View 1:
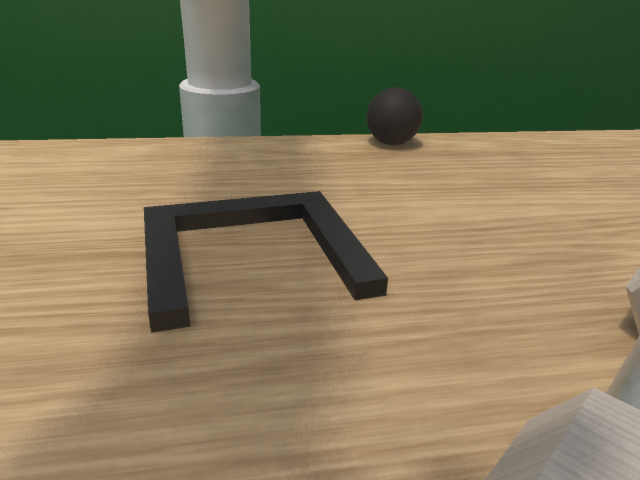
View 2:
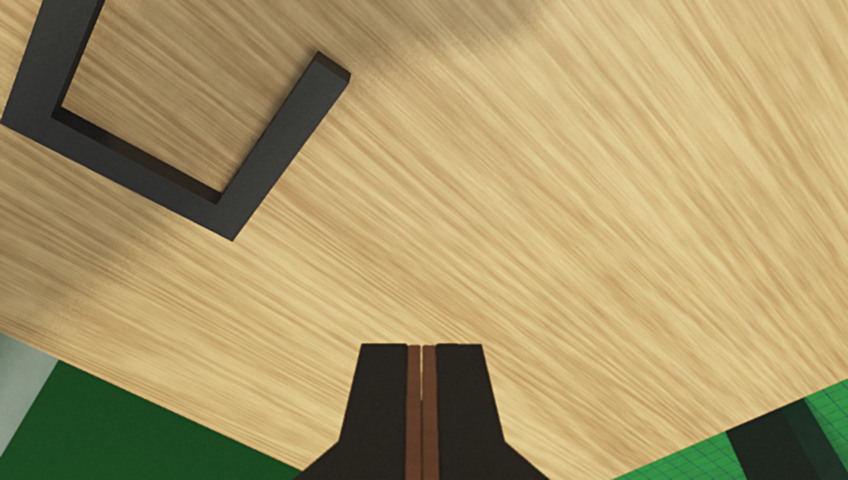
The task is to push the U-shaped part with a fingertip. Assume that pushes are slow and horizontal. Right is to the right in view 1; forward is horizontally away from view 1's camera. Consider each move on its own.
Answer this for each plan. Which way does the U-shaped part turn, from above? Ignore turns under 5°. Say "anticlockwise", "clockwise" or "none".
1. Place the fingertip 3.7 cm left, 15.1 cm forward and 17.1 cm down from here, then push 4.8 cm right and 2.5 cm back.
anticlockwise
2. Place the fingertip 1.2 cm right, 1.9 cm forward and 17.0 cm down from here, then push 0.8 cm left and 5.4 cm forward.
clockwise
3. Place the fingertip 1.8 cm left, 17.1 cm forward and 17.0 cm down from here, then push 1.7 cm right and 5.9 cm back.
anticlockwise
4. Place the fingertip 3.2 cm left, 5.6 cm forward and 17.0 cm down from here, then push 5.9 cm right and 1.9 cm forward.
anticlockwise
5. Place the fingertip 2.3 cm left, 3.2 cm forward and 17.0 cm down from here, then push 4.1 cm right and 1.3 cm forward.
anticlockwise
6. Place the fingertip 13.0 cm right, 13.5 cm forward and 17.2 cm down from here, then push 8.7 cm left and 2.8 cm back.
clockwise
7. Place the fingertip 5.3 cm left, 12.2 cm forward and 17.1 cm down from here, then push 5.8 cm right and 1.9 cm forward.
clockwise
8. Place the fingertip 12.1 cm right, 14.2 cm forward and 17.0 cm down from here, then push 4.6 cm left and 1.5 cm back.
none
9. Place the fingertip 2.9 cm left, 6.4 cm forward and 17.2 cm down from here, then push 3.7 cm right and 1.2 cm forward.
anticlockwise
